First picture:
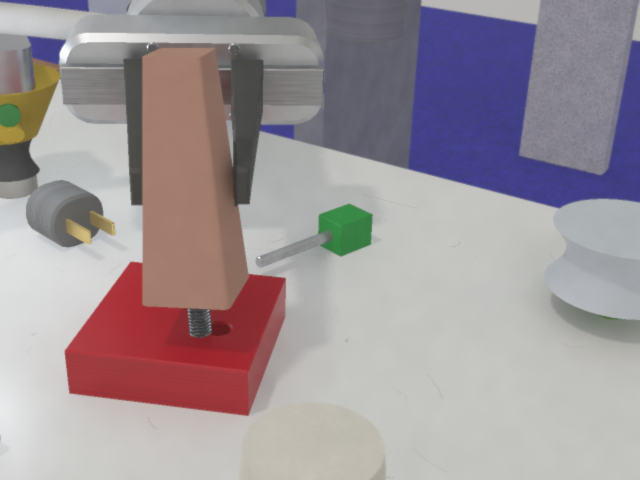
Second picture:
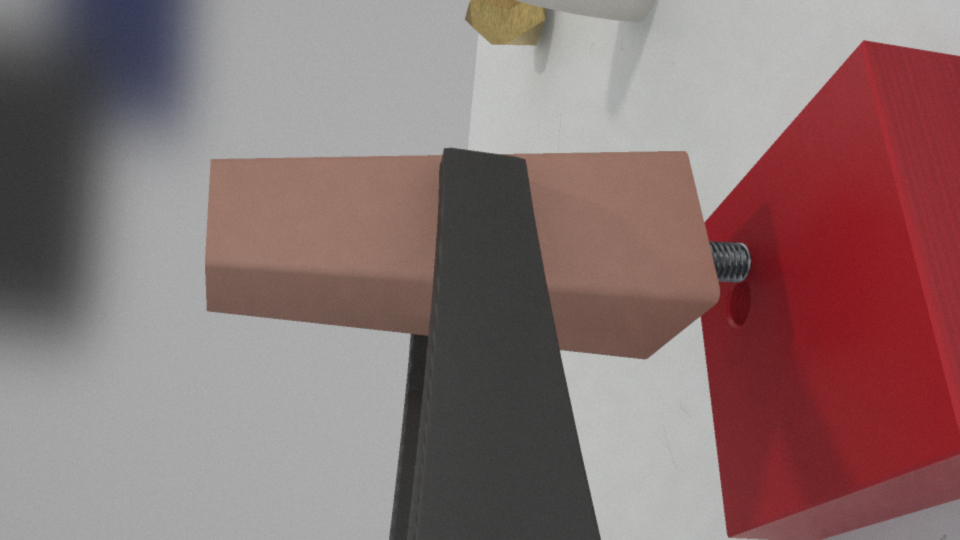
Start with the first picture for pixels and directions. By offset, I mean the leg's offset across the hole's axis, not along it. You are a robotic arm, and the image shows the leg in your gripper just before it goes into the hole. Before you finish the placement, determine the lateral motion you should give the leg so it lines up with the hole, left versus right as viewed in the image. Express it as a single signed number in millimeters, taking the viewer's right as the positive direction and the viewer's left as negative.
+6.4 mm

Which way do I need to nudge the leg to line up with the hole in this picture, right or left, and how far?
Right, 6.4 mm

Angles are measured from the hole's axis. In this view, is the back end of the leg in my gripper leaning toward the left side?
Yes

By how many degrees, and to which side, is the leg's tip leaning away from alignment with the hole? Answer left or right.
2 degrees, right

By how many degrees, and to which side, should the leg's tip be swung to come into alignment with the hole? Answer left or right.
2 degrees, left

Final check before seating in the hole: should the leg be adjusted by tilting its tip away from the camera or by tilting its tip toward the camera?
It should be adjusted by tilting its tip 7° away from the camera.

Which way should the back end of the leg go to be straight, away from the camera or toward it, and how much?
Toward the camera, 7 degrees.

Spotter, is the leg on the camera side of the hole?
Yes
